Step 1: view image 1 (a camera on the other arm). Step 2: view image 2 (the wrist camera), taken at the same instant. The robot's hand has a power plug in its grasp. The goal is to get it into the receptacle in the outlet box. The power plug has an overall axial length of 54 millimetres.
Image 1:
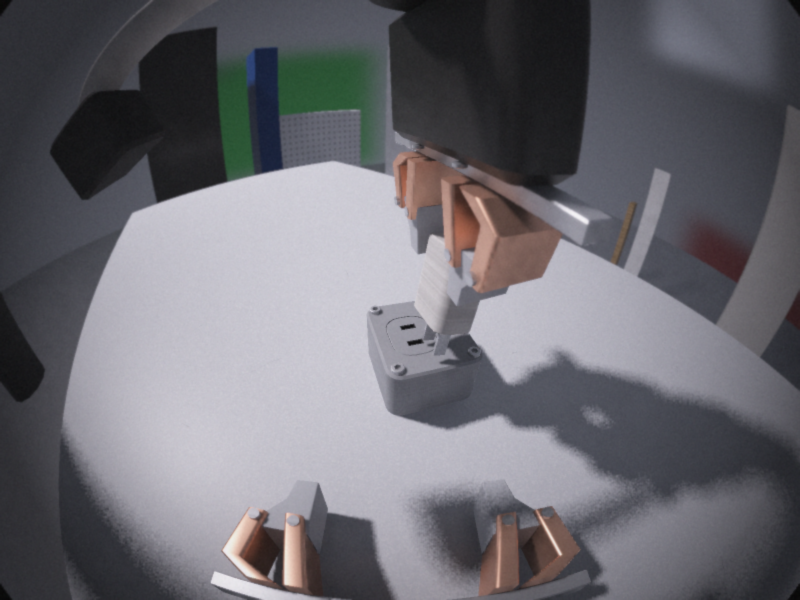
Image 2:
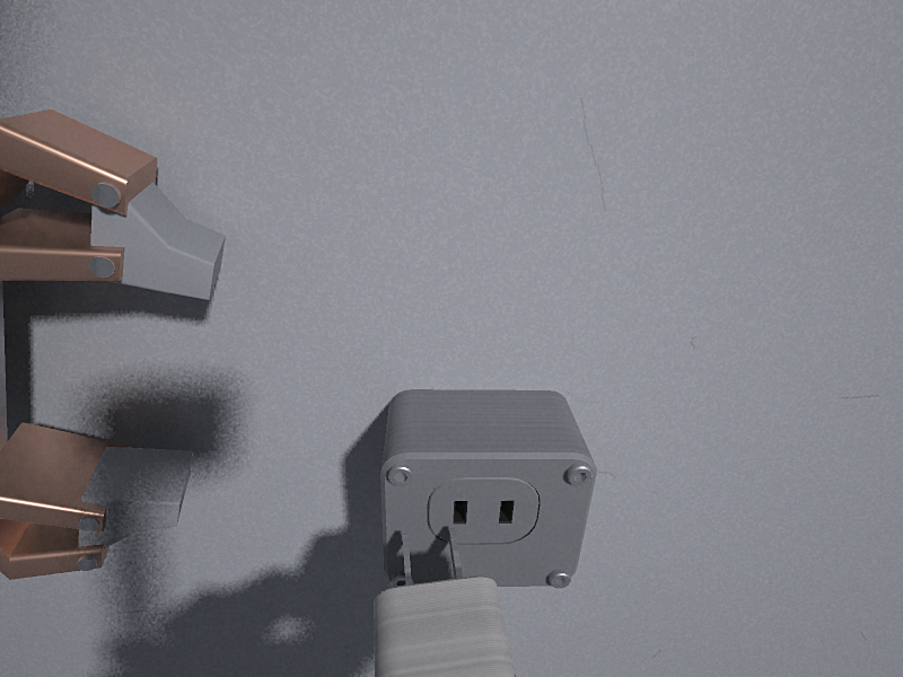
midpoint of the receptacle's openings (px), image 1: (411, 334)
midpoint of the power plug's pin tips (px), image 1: (432, 347)
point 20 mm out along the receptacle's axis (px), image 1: (413, 303)
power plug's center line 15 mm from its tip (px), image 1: (440, 321)
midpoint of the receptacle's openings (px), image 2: (483, 512)
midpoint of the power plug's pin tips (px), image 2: (428, 537)
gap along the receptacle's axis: 2.8 mm
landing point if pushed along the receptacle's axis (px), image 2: (428, 528)
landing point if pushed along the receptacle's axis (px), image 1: (432, 351)
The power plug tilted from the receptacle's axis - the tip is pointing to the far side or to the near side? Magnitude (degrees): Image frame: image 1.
near side, 10°
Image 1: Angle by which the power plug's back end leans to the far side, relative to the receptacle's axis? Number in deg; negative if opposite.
10
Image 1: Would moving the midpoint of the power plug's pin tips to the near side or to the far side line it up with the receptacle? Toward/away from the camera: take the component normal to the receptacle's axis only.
far side
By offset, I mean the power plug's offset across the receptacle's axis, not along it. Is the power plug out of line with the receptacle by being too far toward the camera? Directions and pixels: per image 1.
Yes
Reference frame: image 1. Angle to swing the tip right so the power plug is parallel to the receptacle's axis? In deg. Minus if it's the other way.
7
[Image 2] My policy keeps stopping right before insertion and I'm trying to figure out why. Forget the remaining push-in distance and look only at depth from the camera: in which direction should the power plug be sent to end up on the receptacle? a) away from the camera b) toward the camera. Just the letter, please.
b
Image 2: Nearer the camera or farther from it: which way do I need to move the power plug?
Nearer the camera.
